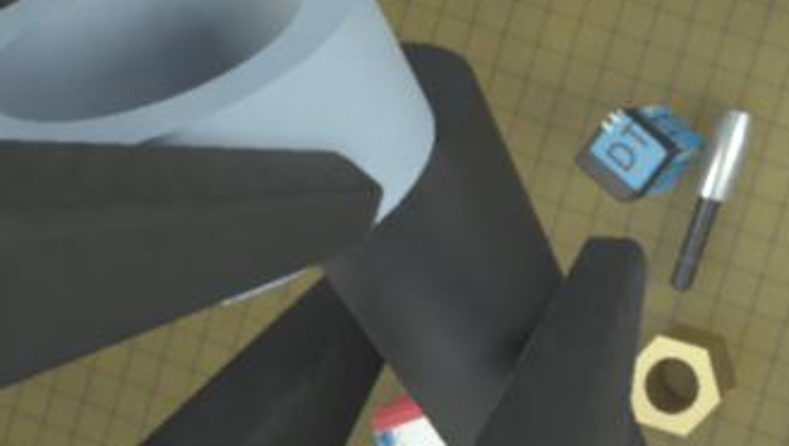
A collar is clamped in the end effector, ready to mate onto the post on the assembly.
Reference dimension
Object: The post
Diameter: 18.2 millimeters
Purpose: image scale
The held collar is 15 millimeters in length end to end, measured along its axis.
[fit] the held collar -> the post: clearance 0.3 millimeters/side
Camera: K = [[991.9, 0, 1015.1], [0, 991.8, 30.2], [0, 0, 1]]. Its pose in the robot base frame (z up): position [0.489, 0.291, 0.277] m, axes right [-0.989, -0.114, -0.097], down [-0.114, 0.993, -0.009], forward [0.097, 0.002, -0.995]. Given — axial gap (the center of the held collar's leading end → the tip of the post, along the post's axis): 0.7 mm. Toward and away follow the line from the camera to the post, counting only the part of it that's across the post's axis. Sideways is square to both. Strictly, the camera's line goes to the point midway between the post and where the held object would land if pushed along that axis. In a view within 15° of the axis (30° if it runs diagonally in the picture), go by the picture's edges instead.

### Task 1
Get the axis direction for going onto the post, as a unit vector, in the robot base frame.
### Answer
[0.00, 0.76, -0.65]
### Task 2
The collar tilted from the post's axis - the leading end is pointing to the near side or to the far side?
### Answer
near side
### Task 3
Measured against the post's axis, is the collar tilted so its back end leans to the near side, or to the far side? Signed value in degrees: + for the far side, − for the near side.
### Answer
+3
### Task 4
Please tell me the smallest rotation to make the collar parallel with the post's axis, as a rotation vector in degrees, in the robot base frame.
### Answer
[-2, -1, -2]
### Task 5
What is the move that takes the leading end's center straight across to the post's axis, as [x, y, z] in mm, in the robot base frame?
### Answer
[-2.4, -6.1, -7.2]
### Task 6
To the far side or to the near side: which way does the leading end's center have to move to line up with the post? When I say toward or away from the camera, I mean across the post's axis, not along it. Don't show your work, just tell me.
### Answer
far side
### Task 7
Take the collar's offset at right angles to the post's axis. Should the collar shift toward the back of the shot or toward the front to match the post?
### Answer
Toward the back
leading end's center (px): x=256, y=180
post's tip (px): x=363, y=109
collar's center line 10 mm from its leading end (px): x=192, y=87
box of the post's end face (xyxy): [243, 42, 475, 187]
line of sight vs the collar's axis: 55°
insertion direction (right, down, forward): [-0.02, 0.76, 0.64]
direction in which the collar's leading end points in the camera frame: [0.01, 0.79, 0.62]
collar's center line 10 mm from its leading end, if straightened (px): x=193, y=90
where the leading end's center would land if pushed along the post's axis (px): x=261, y=186
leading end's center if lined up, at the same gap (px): x=360, y=103
